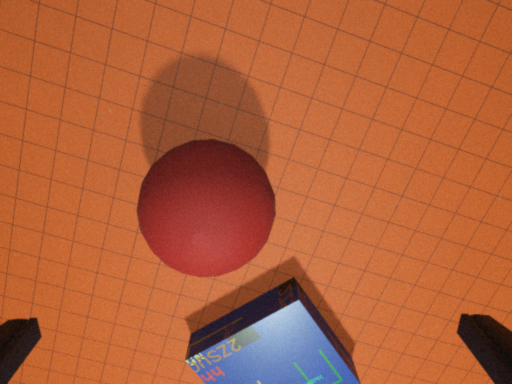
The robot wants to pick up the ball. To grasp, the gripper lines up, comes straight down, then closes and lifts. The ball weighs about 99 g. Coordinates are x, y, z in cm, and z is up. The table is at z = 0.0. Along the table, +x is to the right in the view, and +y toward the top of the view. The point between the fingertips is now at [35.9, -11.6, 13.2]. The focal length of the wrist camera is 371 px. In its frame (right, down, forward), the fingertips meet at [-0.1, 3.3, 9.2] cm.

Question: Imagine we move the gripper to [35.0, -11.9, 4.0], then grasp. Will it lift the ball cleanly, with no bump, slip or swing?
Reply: Yes.

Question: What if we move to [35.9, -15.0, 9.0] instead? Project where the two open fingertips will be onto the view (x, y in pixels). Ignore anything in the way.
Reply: [116, 320] and [383, 317]

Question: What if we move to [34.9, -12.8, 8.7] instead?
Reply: [86, 267] and [364, 265]

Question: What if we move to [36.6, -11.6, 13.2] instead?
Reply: [70, 326] and [486, 322]

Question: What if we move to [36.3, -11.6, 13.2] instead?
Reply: [57, 326] and [474, 322]

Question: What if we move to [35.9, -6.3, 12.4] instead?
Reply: [10, 96] and [483, 96]

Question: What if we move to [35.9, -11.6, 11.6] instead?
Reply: [70, 286] and [429, 283]
